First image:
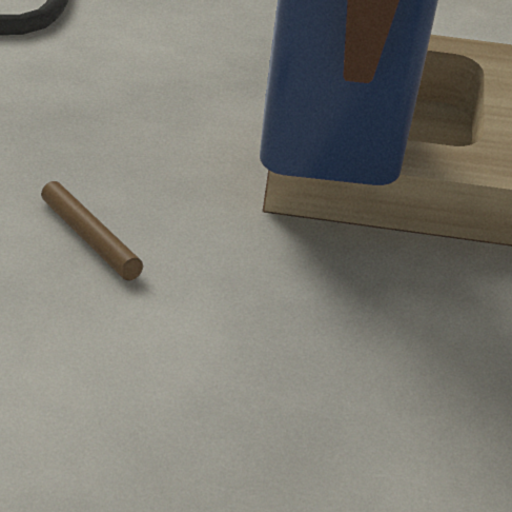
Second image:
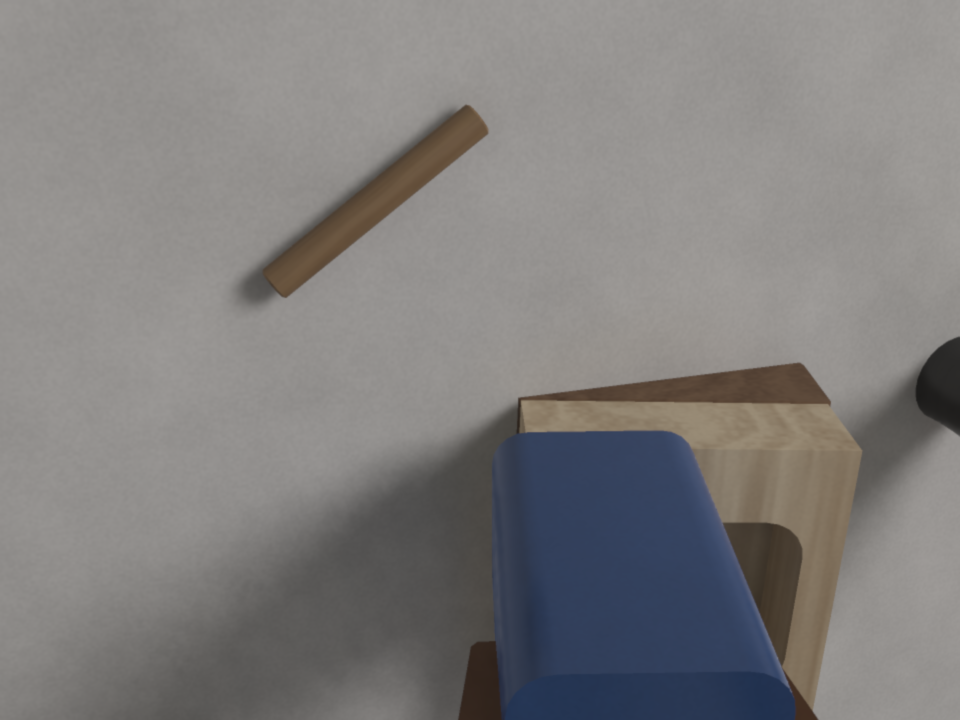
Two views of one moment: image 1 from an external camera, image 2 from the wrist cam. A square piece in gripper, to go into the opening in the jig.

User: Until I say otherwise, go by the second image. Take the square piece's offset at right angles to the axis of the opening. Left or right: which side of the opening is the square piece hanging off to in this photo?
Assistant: left
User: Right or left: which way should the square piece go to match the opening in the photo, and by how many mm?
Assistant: Right, 12 mm
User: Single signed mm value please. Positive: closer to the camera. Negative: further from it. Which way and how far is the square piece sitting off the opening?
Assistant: 24
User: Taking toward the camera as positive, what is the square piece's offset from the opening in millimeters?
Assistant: 24 mm
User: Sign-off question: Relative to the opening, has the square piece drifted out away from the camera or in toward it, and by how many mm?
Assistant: In toward the camera, 24 mm
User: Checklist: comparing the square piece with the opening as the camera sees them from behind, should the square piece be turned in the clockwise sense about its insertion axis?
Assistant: Yes
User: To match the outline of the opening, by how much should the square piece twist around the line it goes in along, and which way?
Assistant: Clockwise, 2°.
